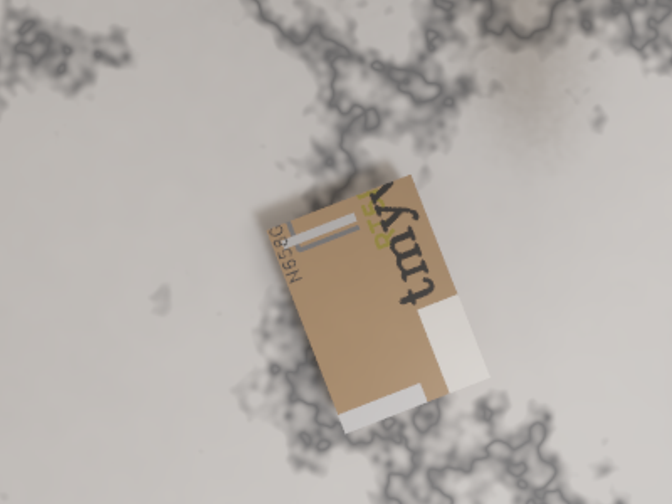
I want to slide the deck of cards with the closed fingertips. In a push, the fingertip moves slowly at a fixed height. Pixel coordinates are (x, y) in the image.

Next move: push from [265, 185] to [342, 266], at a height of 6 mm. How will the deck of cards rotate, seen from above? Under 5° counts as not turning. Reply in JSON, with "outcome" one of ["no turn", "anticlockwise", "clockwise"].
{"outcome": "no turn"}
